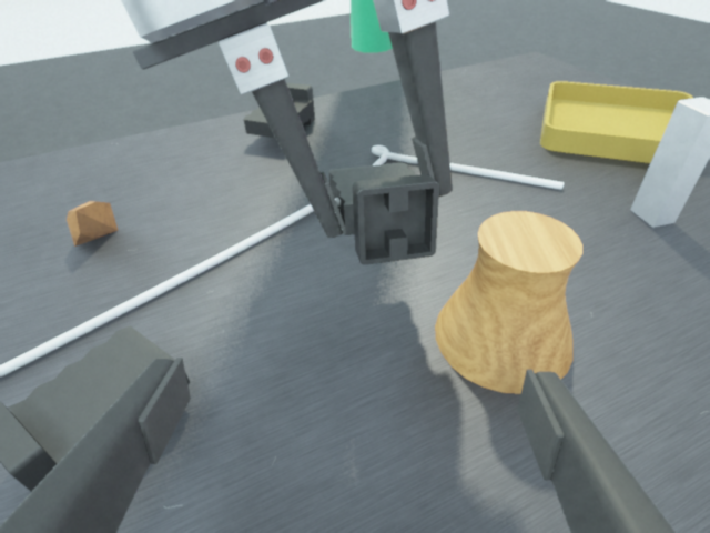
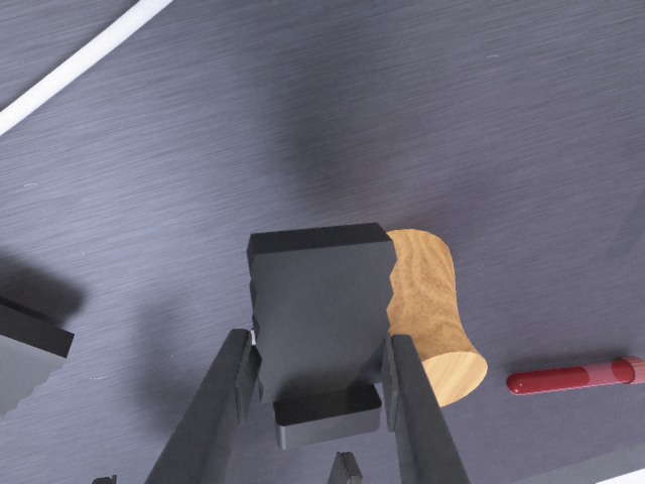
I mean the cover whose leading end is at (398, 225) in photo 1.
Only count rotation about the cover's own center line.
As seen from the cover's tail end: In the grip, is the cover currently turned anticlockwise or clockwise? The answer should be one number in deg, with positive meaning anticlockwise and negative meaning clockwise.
15.6
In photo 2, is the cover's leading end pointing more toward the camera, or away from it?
away
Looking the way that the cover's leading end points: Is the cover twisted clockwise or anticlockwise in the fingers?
anticlockwise
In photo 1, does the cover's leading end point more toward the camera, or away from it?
toward
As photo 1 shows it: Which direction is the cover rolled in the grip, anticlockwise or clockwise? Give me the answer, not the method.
clockwise
